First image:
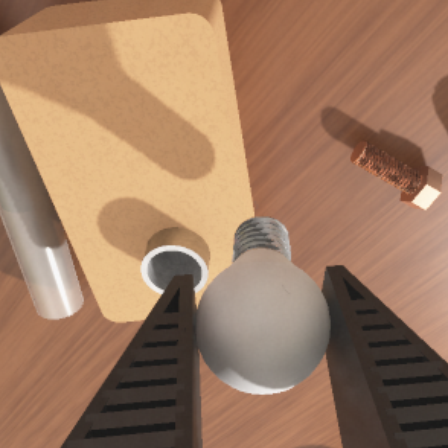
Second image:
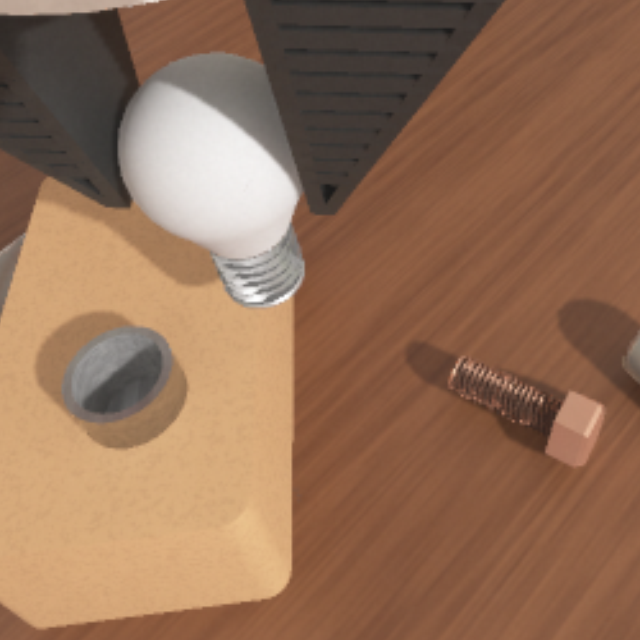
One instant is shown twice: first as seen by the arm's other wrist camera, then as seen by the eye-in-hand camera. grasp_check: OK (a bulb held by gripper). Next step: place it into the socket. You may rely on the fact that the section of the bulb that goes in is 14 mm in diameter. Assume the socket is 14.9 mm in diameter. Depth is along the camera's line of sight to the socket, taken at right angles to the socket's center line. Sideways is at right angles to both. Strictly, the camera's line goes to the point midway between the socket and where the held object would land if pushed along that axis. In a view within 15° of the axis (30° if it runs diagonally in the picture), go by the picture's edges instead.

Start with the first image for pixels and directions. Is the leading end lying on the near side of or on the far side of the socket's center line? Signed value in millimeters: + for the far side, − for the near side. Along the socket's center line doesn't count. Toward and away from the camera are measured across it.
-17.7
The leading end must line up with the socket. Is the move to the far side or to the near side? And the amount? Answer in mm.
17.7 mm to the far side
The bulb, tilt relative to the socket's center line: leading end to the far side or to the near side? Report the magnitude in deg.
0.5° to the near side
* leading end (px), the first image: (261, 238)
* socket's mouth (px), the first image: (174, 272)
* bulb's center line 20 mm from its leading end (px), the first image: (262, 290)
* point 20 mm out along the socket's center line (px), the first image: (164, 324)
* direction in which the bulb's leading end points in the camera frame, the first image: [-0.04, -0.62, 0.78]
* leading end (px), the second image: (265, 277)
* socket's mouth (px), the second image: (117, 372)
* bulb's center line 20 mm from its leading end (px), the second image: (236, 197)
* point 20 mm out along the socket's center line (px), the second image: (70, 300)
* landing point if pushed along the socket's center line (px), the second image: (271, 294)
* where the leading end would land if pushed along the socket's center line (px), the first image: (261, 226)
